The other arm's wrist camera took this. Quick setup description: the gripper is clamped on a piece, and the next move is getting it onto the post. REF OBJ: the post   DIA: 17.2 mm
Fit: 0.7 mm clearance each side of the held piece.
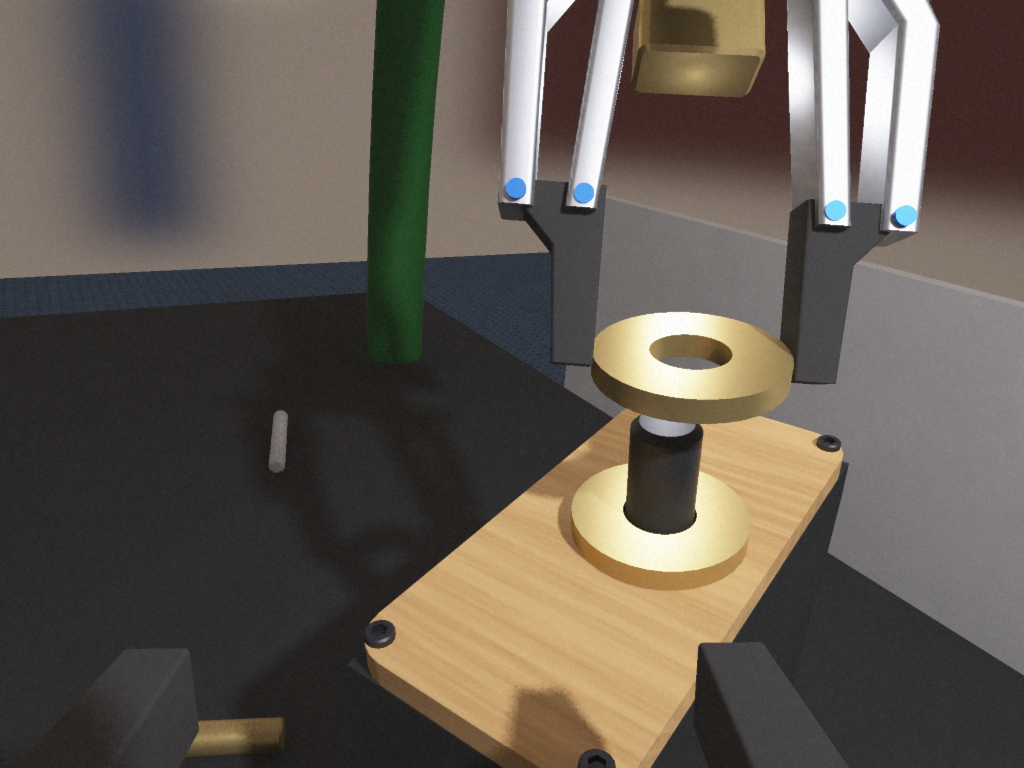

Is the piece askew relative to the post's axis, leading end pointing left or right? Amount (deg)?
0°
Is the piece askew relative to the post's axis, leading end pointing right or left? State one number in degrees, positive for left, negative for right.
0
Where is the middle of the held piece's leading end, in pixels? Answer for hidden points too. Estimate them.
(688, 374)
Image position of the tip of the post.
(667, 421)
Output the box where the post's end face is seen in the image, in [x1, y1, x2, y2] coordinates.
[639, 407, 695, 436]
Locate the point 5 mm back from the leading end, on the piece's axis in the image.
(690, 355)
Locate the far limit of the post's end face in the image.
(668, 408)
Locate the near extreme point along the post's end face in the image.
(665, 436)
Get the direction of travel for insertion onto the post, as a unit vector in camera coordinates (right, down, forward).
[0.02, 0.88, 0.47]
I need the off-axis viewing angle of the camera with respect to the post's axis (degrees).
59°
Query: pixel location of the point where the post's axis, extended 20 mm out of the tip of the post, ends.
(673, 345)
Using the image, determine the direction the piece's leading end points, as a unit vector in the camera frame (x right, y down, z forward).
[0.02, 0.88, 0.47]
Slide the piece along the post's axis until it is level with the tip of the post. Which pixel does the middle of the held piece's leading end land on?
(683, 420)
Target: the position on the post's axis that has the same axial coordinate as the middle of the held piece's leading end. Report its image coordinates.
(671, 375)
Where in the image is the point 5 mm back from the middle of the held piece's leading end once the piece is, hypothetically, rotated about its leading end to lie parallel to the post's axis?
(690, 355)
